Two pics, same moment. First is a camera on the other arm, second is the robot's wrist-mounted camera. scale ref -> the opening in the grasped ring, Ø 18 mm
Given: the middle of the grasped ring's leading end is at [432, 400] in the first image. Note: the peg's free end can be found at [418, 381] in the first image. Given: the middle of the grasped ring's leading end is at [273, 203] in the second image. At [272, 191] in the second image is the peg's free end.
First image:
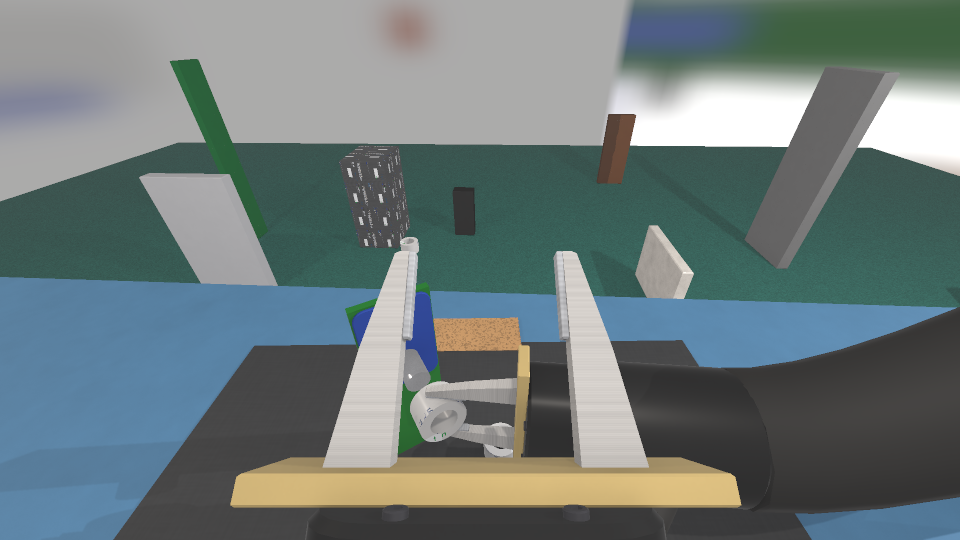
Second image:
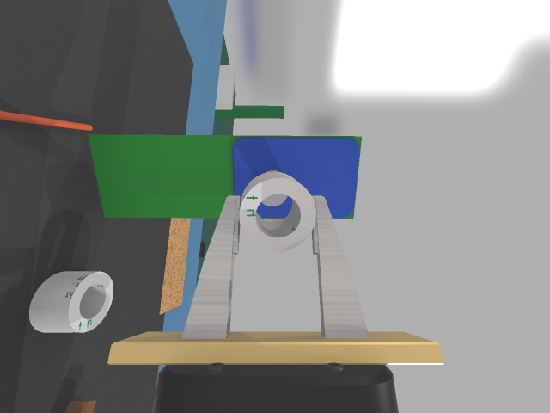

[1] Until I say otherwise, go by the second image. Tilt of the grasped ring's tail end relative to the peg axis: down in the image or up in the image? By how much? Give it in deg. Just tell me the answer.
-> 0.2 degrees down
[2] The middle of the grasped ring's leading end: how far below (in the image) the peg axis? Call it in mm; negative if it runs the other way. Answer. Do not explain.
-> 2.2
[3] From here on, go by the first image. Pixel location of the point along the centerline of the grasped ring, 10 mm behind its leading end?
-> [438, 411]
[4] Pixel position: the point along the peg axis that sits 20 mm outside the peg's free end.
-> [430, 404]
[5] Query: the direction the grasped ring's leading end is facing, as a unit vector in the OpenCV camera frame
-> [-0.50, -0.39, 0.77]
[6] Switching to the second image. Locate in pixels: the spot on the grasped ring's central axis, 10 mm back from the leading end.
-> [275, 209]
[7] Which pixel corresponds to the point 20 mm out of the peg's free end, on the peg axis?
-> [271, 199]
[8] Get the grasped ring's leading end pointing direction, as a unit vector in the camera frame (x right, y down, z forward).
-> [-0.11, -0.27, 0.96]
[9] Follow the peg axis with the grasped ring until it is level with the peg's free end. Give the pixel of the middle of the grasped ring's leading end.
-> [273, 195]
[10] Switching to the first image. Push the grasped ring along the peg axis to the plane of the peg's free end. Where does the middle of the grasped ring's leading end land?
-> [421, 379]
